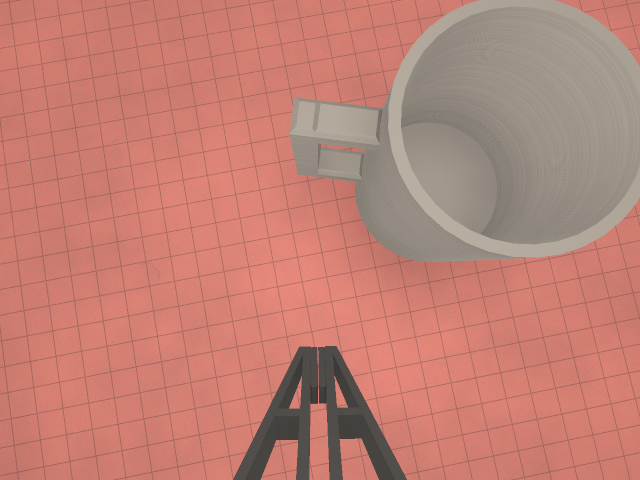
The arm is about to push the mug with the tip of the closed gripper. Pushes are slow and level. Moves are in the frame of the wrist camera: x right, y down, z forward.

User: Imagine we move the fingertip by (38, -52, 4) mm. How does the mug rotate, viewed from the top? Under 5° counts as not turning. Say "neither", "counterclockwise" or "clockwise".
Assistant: neither

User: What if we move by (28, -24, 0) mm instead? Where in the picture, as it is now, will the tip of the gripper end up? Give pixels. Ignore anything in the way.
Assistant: (412, 276)

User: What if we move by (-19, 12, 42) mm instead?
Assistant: (274, 350)

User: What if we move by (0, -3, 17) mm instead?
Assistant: (318, 329)

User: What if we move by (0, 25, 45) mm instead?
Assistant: (318, 378)

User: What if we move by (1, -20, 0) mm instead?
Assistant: (321, 288)

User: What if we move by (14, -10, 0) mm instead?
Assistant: (363, 320)

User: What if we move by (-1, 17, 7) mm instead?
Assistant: (314, 399)

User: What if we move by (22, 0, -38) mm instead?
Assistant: (429, 419)
